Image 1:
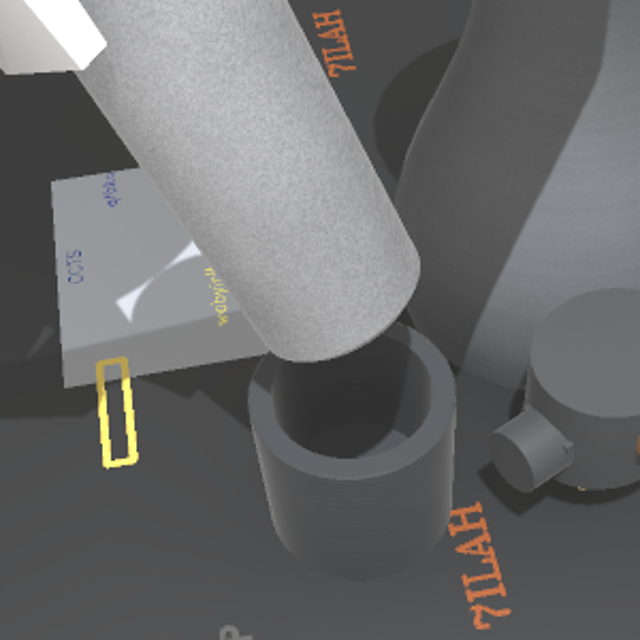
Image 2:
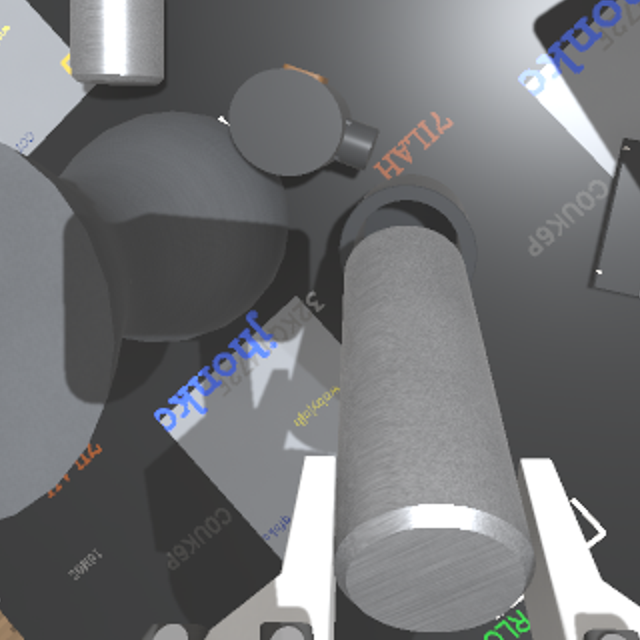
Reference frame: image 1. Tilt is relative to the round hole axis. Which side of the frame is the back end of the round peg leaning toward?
Left
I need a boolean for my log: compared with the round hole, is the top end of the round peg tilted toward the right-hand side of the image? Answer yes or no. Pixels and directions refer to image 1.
no
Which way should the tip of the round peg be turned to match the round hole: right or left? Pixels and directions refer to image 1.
Left
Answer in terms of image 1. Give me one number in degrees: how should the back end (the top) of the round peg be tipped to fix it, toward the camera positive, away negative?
+10°
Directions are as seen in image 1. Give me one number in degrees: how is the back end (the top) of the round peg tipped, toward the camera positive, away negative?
-10°
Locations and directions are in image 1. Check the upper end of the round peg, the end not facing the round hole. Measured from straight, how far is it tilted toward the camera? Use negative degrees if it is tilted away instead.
-10°
